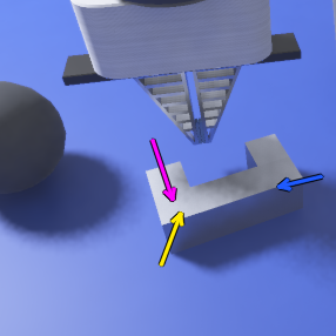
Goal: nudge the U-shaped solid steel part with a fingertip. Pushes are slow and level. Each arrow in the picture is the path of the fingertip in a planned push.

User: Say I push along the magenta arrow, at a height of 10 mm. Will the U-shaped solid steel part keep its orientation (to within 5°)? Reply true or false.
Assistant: false
